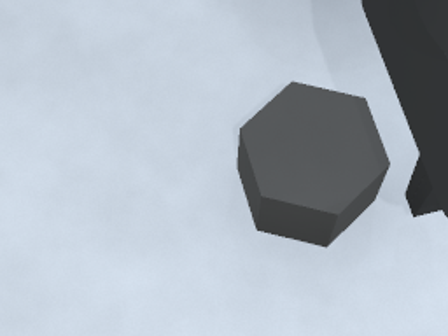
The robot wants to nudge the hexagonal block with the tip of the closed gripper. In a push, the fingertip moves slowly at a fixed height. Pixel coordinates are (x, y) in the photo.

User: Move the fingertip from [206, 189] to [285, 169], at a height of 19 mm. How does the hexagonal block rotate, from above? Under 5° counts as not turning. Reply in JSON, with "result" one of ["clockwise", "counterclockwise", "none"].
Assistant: {"result": "none"}
